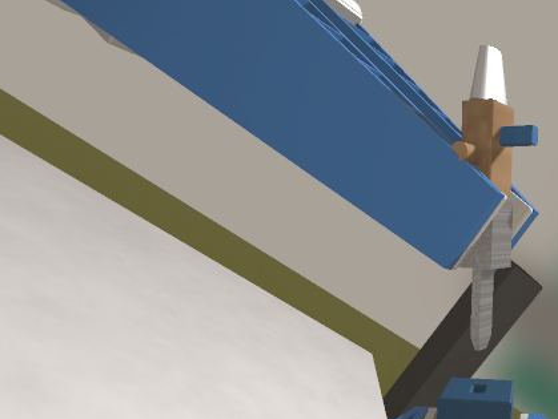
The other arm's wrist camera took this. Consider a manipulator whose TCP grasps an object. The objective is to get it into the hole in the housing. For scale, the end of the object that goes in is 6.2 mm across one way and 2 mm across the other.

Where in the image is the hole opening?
(478, 388)

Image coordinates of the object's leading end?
(480, 349)

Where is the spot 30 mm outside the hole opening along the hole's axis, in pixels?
(483, 243)

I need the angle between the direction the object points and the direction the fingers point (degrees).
55 degrees

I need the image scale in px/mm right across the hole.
4.7

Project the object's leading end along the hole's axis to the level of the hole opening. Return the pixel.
(479, 385)

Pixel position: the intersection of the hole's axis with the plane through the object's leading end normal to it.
(479, 351)

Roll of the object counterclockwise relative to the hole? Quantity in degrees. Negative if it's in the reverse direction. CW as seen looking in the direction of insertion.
-20

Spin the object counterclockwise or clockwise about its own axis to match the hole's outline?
Counterclockwise

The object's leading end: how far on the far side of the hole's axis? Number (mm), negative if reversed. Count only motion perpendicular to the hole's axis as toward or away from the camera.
2.8

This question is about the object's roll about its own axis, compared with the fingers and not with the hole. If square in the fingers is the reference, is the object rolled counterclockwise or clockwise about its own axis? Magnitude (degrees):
0 degrees

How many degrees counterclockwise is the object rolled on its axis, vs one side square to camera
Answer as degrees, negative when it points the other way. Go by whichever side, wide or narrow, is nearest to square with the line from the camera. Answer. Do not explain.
-25
